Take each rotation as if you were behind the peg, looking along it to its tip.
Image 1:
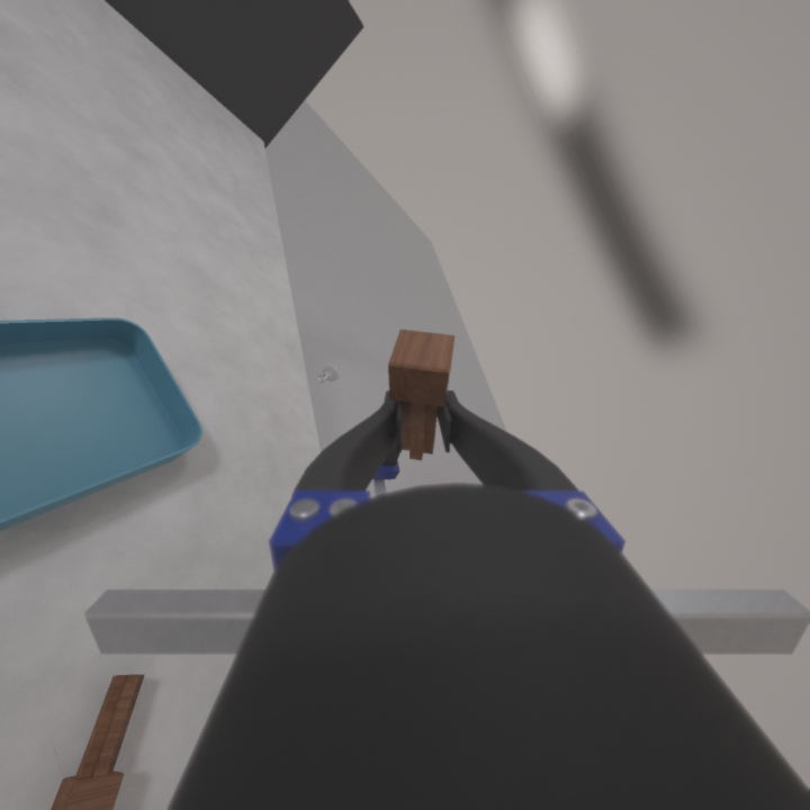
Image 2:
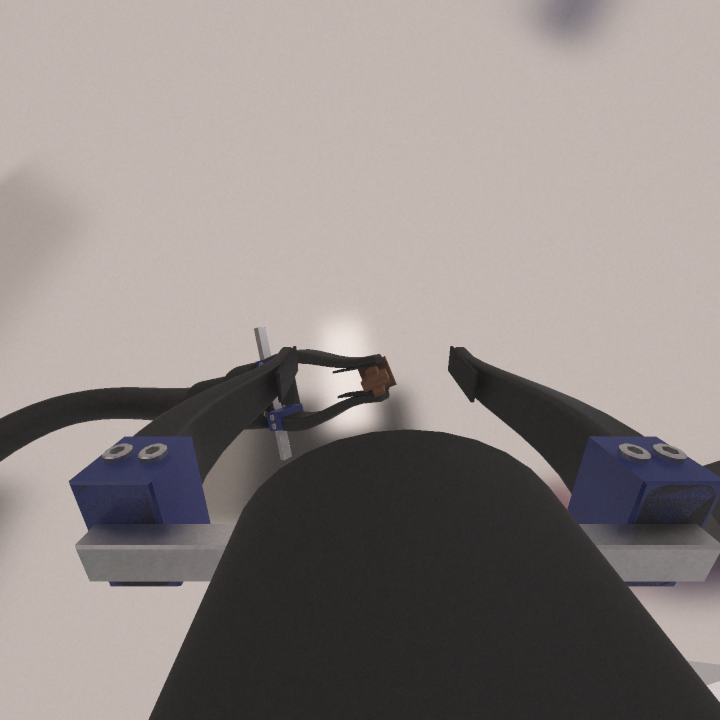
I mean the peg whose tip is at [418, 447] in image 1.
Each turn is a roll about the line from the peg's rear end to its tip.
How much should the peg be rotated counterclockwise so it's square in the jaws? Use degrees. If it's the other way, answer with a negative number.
11
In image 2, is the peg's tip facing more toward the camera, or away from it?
Toward
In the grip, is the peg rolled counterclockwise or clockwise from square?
Clockwise
